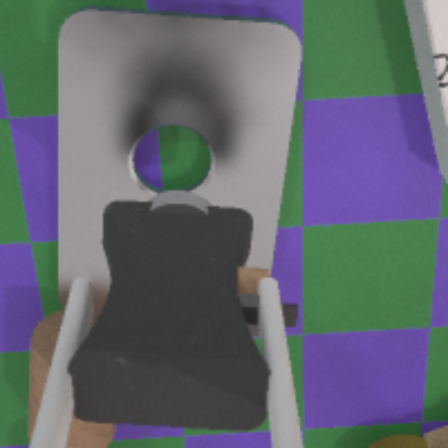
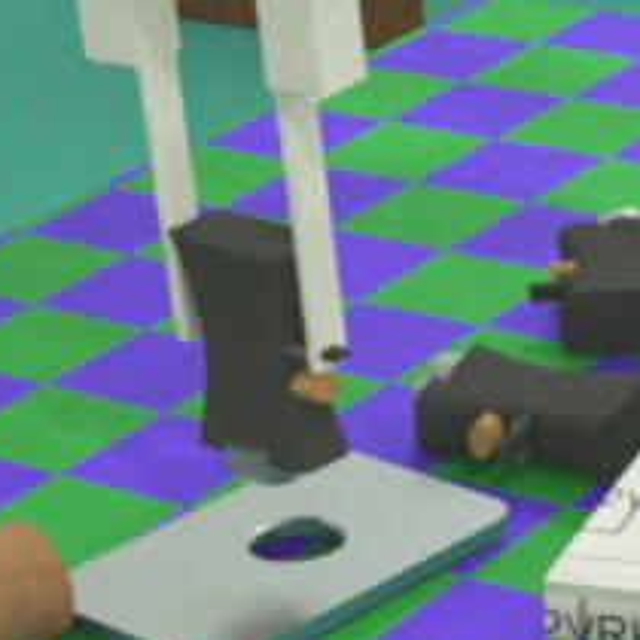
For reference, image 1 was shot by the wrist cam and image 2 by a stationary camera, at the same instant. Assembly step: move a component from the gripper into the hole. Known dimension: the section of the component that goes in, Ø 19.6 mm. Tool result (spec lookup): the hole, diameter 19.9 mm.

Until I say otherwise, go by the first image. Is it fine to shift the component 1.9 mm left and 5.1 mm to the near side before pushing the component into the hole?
Yes. It's already straight, so go ahead.
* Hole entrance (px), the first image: (171, 163)
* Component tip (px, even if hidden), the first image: (178, 218)
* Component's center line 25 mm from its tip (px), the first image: (174, 286)
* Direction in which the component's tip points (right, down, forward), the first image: [0.00, -0.39, 0.92]
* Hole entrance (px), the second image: (296, 539)
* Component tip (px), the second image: (277, 474)
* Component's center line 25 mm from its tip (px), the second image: (262, 361)
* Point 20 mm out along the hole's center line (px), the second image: (286, 451)
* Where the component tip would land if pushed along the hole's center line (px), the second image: (286, 550)
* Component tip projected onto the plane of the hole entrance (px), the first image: (178, 181)

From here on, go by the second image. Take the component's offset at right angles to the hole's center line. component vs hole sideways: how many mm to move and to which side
2.4 mm, right

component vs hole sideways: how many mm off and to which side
2.4 mm, left

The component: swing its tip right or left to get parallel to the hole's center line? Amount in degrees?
1.3° left

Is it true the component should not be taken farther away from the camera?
No

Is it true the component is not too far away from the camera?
Yes
